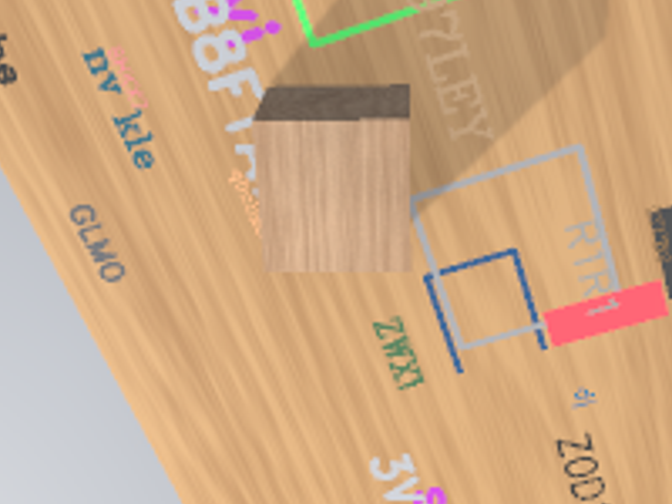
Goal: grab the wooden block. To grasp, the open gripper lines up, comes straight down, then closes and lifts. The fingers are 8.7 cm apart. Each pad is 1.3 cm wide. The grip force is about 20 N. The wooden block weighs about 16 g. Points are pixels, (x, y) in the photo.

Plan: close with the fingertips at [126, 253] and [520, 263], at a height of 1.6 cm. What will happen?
It's held firmly, and lifts cleanly.
